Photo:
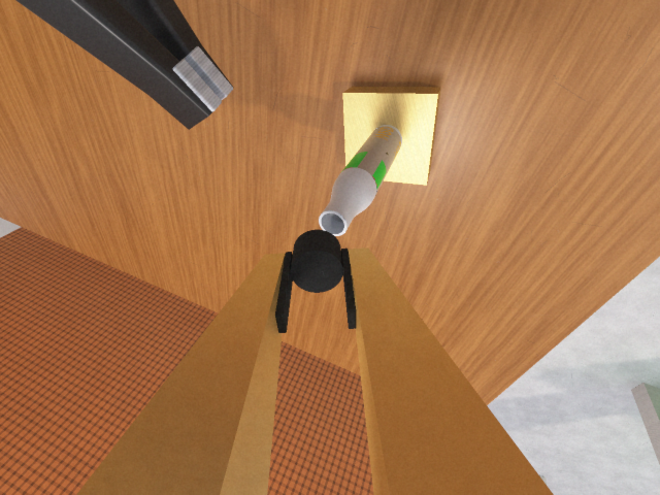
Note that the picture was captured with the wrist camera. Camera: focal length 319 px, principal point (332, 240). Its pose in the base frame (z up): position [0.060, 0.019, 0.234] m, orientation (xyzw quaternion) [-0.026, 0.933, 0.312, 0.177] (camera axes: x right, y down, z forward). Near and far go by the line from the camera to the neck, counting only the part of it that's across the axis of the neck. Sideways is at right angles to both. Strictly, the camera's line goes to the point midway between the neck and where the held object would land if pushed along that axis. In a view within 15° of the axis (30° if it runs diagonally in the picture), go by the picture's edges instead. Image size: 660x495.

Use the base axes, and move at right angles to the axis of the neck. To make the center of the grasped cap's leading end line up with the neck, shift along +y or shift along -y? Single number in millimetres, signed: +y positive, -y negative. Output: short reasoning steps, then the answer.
Move right ≈ -0.4 mm, along [-0.86, 0.50, 0.00]
Move farther from the camera ≈ 2.9 mm, along [0.50, 0.86, 0.00]
y: -0.4 × 0.5 + 2.9 × 0.86 = 2.3 mm
=> 2.3

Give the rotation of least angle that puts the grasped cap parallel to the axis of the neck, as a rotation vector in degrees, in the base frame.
[-5, 22, 0]

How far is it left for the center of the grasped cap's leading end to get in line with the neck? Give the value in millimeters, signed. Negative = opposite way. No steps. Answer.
0.4

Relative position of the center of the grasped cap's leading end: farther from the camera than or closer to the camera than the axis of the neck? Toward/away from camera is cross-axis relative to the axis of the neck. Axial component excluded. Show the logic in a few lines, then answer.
Leading end at (317, 249), neck at (332, 224)
Gap along the axis ≈ 21.4 mm
Pushed straight on, it lands at (336, 220)
Its miss has a component of 5.3 px closer to the camera
Scale that way ≈ 1.8 px/mm
Offset = 5.3 / 1.8 = 2.9 mm
=> Closer

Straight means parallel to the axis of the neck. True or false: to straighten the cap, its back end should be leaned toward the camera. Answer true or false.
false

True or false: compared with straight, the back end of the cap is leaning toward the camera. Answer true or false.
true

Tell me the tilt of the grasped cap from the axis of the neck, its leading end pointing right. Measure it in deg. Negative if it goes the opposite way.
-17

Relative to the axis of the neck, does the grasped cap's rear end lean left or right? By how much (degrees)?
Right, 17 degrees

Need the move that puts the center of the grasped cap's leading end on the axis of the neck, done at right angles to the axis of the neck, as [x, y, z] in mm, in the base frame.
[1.8, 2.3, 0.0]

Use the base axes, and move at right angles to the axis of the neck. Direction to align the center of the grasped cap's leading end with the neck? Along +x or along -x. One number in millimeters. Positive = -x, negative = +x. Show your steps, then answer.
Move right ≈ -0.4 mm, along [-0.86, 0.50, 0.00]
Move farther from the camera ≈ 2.9 mm, along [0.50, 0.86, 0.00]
x: -0.4 × -0.86 + 2.9 × 0.5 = 1.8 mm
=> -1.8

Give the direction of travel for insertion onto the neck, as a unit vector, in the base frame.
[0.00, 0.00, -1.00]
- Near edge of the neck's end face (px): (339, 213)
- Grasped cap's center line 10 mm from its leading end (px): (317, 265)
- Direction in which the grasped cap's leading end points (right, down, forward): [-0.03, -0.52, 0.85]
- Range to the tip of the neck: 13.9 cm
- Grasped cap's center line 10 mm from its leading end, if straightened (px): (306, 266)
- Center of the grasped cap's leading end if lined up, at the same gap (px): (313, 253)
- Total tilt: 23 degrees
